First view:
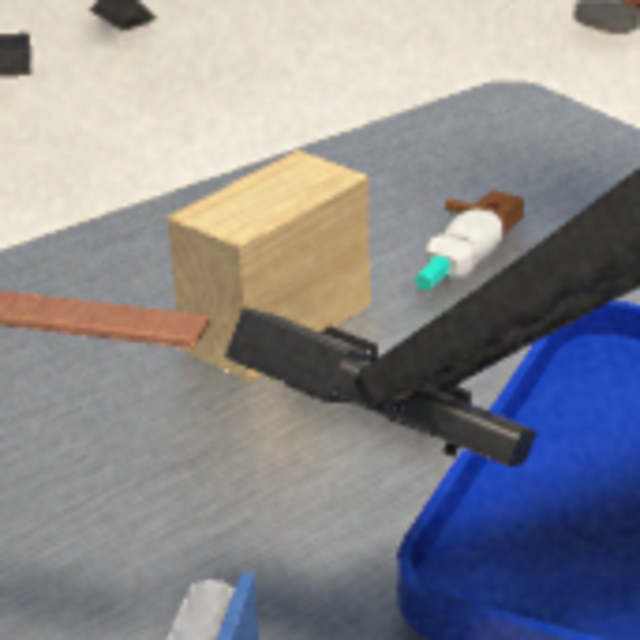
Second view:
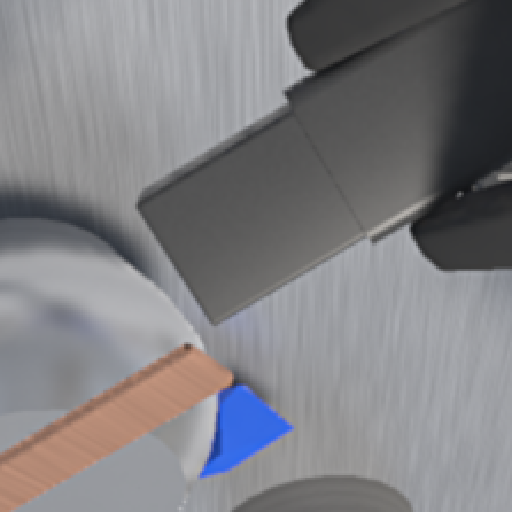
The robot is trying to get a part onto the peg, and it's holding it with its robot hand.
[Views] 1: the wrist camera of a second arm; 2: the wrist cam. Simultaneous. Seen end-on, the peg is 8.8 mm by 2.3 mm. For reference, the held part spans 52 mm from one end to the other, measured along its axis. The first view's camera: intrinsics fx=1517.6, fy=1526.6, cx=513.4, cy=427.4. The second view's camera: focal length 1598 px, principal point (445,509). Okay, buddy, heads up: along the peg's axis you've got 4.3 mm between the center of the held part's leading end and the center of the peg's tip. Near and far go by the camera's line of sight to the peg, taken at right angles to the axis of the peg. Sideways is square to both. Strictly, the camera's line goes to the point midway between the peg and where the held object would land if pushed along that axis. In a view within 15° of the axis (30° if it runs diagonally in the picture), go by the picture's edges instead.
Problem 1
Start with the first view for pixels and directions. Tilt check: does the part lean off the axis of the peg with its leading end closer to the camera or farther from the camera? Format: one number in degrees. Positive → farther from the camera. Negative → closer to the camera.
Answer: 4

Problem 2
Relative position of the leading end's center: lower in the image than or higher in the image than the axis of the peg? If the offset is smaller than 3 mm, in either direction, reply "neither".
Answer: neither

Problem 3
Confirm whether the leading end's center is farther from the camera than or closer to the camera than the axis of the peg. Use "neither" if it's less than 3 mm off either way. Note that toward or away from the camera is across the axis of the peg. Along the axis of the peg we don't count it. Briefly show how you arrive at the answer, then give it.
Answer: The first view: leading end at (248,334), peg at (202,332)
The second view: leading end at (176,258), peg at (212,361)
Let g be the gap along the axis, d the offset away from the first view's camera, and s the offset downward in the first view
s ≈ -0.5 mm
In the first view it looks 7.8 mm out along the axis: 0.95 g + 0.31 d = 7.8
In the second view it looks -11.8 mm across the axis (down is positive): -0.98 d - 0.22 s = -11.8
Solving: g = 4.2 mm, d = 12.2 mm
Answer: Farther

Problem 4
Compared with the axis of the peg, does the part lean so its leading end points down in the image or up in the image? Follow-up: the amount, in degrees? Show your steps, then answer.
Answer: Leading end at (248,334)
50 mm back along its center line: (512,444)
If it were straight, that would be at (534,368)
The difference has a component of 77.0 px down in the image
At about 5.95 px/mm, that's 77.0 / 5.95 = 12.9 mm
Its back end leans asin(12.9 / 50) = 15° that way, so its leading end points up in the image
Answer: Up, 15°

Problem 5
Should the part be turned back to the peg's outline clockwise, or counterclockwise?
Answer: counterclockwise

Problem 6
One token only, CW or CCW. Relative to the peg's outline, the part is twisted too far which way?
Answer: CW

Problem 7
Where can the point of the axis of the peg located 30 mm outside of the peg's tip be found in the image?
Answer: (380,353)

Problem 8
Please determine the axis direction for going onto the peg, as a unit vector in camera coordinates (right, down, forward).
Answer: [-0.99, -0.12, 0.10]

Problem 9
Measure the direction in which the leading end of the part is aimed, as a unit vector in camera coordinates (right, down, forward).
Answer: [-0.92, -0.37, 0.15]

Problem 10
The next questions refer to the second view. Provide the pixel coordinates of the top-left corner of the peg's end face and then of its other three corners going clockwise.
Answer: (190,343), (231,372), (233,379), (192,350)

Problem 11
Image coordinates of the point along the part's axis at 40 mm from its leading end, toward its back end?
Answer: (487,74)

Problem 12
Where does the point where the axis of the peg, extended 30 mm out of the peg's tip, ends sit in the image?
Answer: (427,235)

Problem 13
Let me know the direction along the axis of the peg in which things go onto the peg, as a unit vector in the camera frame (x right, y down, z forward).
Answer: [-0.83, 0.43, 0.35]

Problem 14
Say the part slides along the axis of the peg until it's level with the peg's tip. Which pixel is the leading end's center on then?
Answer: (147,277)

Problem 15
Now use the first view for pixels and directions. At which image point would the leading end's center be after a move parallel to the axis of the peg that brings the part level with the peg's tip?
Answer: (224,332)
